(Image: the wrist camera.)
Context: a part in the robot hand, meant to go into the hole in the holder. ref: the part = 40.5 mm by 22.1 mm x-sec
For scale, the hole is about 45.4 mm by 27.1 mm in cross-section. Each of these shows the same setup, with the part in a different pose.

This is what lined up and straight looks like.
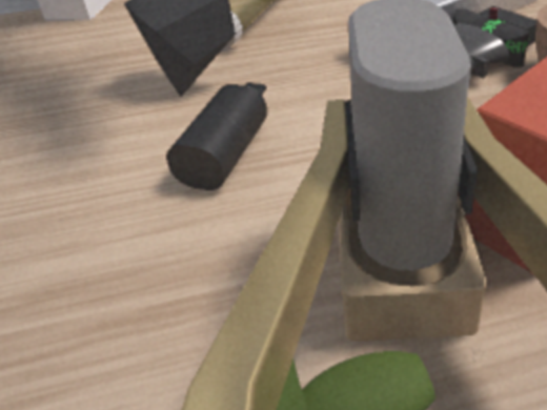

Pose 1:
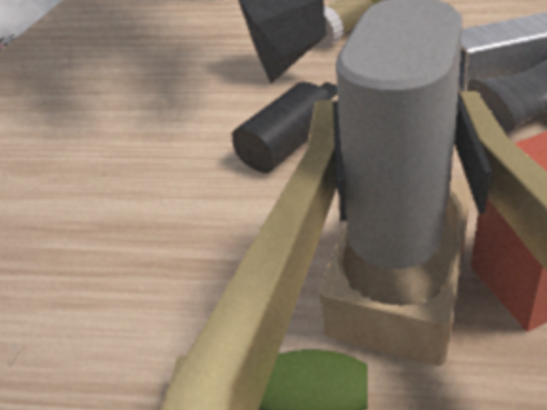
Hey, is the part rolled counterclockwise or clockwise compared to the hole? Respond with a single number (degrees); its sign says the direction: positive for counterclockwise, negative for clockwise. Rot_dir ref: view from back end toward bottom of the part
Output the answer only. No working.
0
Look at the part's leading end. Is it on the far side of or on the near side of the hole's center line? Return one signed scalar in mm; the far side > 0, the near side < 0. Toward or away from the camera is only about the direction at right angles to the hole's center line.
-2
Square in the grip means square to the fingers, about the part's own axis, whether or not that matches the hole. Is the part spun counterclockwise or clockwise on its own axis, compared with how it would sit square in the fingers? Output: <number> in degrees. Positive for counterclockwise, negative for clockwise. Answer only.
-19
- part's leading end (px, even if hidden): (401, 209)
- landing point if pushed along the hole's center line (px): (400, 237)
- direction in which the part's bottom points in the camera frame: [0.07, 0.83, 0.55]
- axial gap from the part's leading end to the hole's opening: 10 mm

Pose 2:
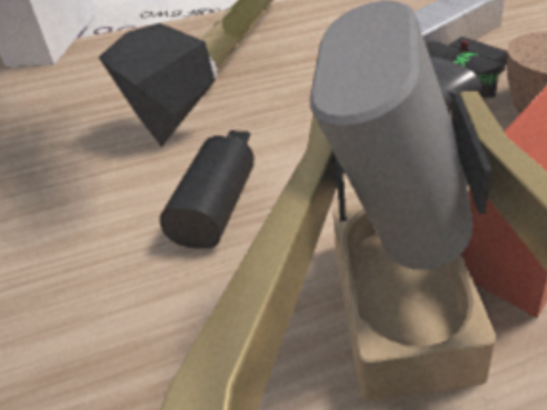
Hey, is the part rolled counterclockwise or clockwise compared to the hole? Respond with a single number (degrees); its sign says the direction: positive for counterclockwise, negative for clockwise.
-14
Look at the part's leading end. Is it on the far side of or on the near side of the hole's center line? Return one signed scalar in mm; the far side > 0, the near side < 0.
8
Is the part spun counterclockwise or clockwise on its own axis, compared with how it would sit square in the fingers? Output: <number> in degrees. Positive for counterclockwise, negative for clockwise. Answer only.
-8
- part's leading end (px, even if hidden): (426, 202)
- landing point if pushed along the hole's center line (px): (423, 243)
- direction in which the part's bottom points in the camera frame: [0.37, 0.72, 0.58]
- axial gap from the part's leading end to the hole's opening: 15 mm

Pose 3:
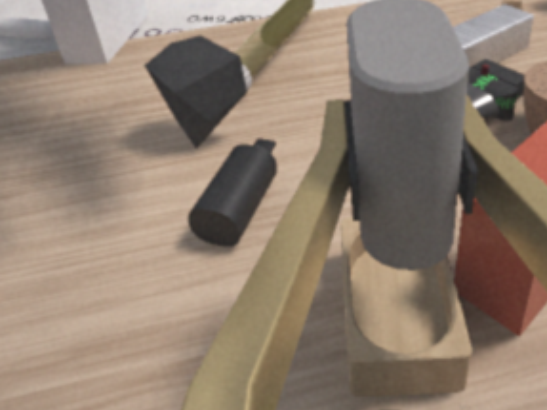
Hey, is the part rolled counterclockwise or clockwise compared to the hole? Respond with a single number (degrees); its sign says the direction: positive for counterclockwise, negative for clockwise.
0
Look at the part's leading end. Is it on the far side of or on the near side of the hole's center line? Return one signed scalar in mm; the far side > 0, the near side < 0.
-3
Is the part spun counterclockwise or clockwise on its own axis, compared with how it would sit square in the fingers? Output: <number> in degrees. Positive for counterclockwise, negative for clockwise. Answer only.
0
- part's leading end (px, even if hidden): (401, 209)
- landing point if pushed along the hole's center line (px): (399, 285)
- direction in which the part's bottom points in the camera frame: [0.07, 0.83, 0.56]
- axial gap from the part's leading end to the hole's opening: 30 mm
